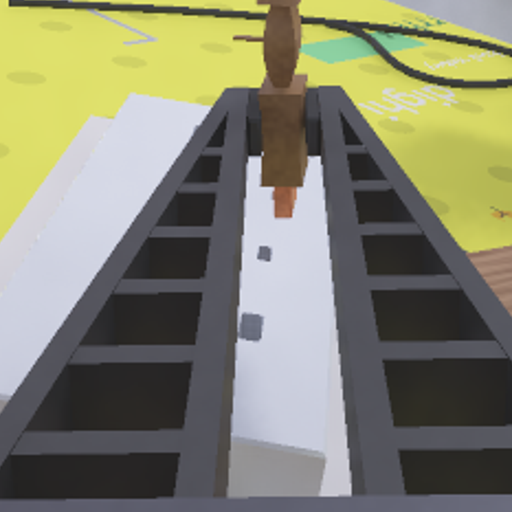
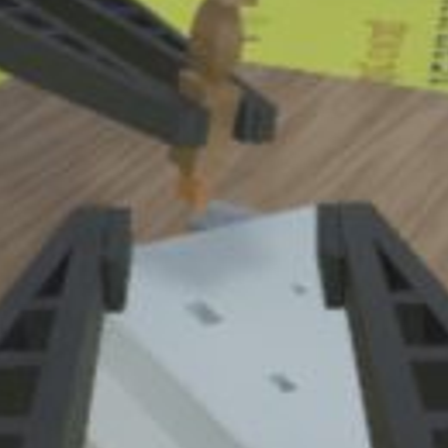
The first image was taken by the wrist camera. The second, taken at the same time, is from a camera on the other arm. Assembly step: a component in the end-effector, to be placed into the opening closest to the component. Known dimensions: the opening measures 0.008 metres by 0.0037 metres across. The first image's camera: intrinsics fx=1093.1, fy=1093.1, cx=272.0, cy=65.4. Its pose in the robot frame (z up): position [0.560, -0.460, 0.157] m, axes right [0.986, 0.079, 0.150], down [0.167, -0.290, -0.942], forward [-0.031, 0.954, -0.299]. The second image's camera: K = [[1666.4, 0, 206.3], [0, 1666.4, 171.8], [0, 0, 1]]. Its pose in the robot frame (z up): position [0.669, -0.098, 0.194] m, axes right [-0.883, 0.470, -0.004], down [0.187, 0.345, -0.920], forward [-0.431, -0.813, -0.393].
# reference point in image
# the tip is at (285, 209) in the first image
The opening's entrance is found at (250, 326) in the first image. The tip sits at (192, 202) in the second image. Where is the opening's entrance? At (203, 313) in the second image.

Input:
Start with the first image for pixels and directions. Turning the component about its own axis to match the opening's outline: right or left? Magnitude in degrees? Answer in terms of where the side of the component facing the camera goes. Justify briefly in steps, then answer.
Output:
Across its tip, its midline runs from (276, 208) to (294, 209)
Matched to the opening, that would run from (276, 209) to (294, 209)
So it's rolled about 2° left
Answer: right, 2 deg
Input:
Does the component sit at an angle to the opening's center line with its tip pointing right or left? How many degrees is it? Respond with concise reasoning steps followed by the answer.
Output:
Tip at (285, 209)
30 mm back along its center line: (282, 16)
If it were straight, that would be at (317, 19)
The difference has a component of 35.2 px left
At about 7.01 px/mm, that's 35.2 / 7.01 = 5.0 mm
Its back end leans asin(5.0 / 30) = 10° that way, so its tip points right
Answer: right, 10 deg
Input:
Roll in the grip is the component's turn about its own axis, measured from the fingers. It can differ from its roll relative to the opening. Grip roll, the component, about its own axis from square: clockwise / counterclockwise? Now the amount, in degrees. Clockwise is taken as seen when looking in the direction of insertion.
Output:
clockwise, 7 deg
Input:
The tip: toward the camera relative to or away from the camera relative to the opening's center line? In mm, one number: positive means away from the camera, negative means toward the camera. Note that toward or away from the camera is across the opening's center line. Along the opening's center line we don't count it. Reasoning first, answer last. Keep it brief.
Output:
The first image: tip at (285, 209), opening at (250, 326)
The second image: tip at (192, 202), opening at (203, 313)
Let g be the gap along the axis, d the offset away from the first image's camera, and s the offset to the right in the first image
s ≈ 2.2 mm
In the first image it looks 17.9 mm out along the axis: 0.86 g + 0.51 d = 17.9
In the second image it looks 17.2 mm out along the axis: 0.88 g - 0.41 d - 0.22 s = 17.2
Solving: g = 20.4 mm, d = 0.7 mm
Answer: 0.7
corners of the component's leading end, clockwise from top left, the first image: (279, 199), (296, 199), (291, 219), (273, 218)
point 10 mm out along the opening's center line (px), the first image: (260, 269)
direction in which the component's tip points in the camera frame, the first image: [0.02, 0.95, 0.30]
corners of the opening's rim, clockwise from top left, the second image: (181, 305), (201, 300), (224, 321), (204, 326)
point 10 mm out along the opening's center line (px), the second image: (202, 257)
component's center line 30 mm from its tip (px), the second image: (219, 16)
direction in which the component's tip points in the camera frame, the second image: [-0.14, 0.94, 0.31]
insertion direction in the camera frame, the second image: [0.00, 0.92, 0.39]
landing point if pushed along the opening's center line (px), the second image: (193, 318)
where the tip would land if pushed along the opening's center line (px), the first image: (265, 326)
